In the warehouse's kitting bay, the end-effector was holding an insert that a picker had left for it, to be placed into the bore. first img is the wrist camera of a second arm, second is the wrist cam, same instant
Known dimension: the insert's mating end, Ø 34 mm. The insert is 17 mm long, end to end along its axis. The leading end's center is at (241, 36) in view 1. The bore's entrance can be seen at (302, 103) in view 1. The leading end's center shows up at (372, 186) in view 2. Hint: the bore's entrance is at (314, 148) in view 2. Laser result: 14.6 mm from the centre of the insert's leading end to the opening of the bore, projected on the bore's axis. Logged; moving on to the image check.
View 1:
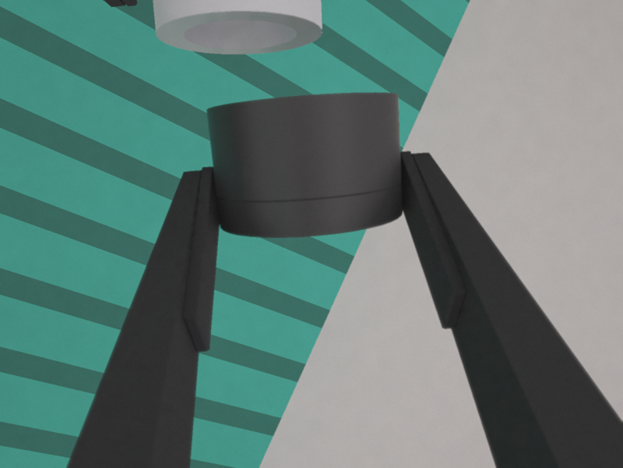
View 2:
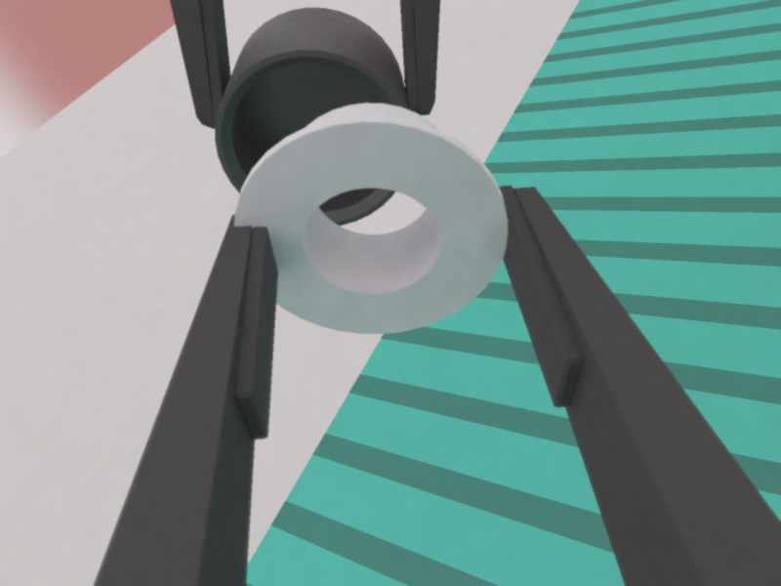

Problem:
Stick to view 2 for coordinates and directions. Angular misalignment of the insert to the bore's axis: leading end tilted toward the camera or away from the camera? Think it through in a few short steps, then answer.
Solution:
Leading end at (372, 186)
10 mm back along its center line: (372, 219)
If it were straight, that would be at (373, 217)
The difference has a component of 2.0 px away from the camera
At about 4.63 px/mm, that's 2.0 / 4.63 = 0.4 mm
Its back end leans asin(0.4 / 10) = 2° that way, so its leading end points toward the camera
Answer: toward
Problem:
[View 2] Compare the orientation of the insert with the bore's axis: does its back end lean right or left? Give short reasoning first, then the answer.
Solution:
Leading end at (372, 186)
10 mm back along its center line: (372, 219)
If it were straight, that would be at (373, 217)
The difference has a component of 1.5 px left
At about 5.61 px/mm, that's 1.5 / 5.61 = 0.3 mm
Its back end leans asin(0.3 / 10) = 2° that way, so its leading end points right
Answer: left
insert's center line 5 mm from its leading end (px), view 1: (239, 10)
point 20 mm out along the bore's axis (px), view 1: (294, 3)
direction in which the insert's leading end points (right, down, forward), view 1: [0.05, 0.99, 0.16]
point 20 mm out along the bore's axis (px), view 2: (309, 203)
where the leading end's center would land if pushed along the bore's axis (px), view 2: (371, 148)
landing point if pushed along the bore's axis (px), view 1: (248, 108)
